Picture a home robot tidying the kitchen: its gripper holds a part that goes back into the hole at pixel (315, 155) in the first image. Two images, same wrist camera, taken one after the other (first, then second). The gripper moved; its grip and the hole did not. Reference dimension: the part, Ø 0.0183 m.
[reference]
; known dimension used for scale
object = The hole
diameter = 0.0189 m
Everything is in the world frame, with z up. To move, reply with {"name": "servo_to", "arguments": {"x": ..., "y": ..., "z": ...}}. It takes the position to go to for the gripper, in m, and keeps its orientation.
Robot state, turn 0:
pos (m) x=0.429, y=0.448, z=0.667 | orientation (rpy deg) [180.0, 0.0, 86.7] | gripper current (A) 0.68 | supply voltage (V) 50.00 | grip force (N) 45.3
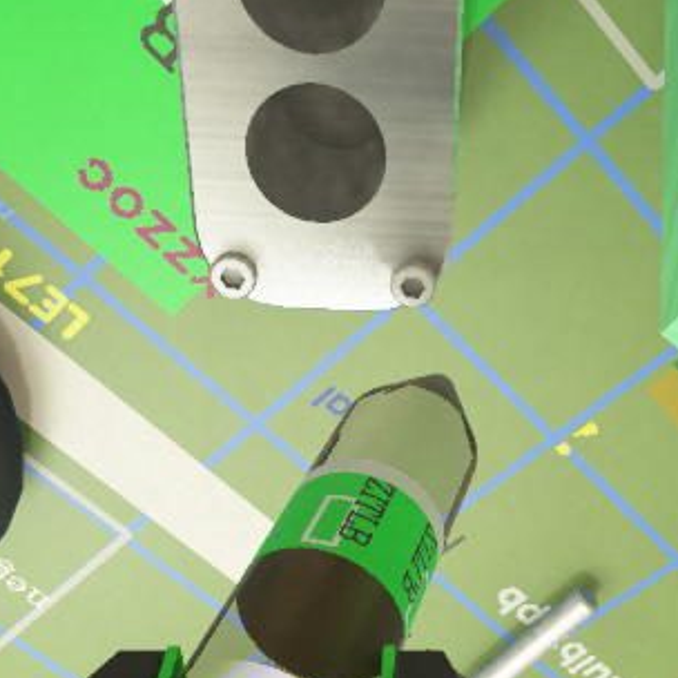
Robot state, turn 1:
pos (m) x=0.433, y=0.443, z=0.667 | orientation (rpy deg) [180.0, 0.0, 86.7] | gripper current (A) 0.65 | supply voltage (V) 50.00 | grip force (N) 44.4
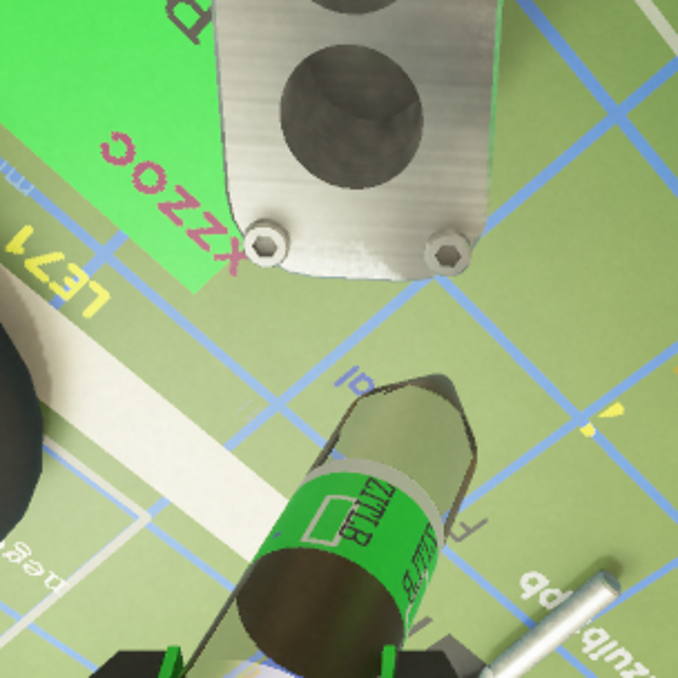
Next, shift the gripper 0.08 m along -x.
{"name": "servo_to", "arguments": {"x": 0.353, "y": 0.443, "z": 0.667}}
